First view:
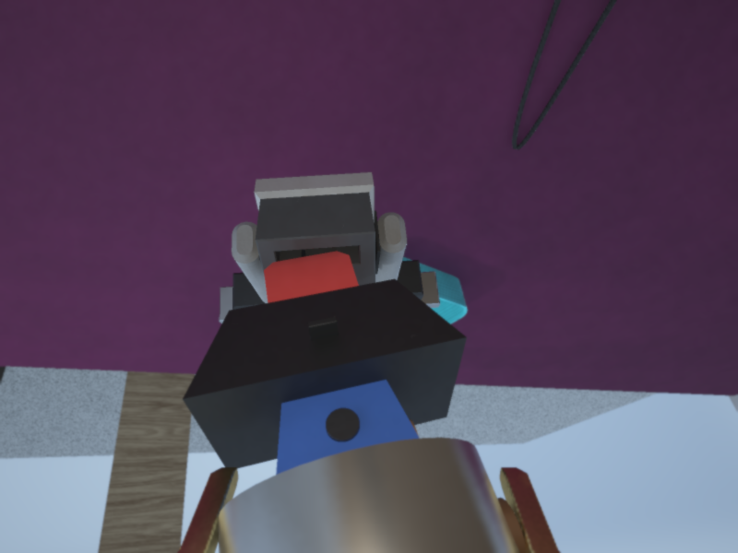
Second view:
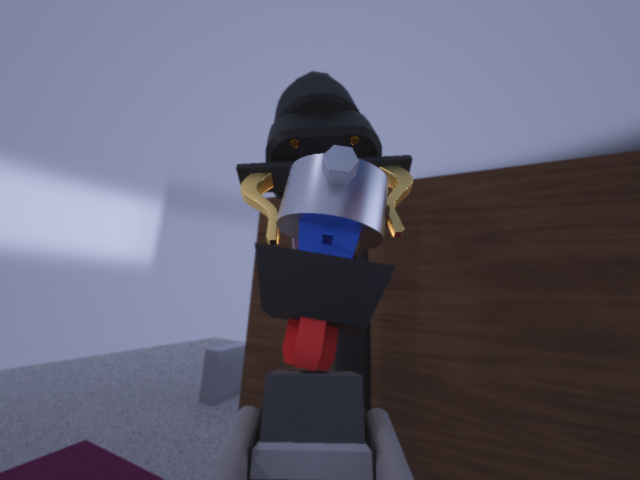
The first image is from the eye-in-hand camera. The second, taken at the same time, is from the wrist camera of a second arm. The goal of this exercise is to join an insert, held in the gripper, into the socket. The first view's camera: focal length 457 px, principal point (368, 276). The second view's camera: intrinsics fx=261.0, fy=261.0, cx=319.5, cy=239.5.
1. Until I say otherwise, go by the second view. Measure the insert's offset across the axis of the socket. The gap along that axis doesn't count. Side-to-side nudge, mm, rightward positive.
3.2 mm

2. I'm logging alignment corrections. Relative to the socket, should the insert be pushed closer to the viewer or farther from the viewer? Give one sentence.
It should be pushed closer to the viewer.

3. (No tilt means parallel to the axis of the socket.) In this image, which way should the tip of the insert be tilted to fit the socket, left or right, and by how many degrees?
Right, 9 degrees

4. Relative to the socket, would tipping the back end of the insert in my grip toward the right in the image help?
No
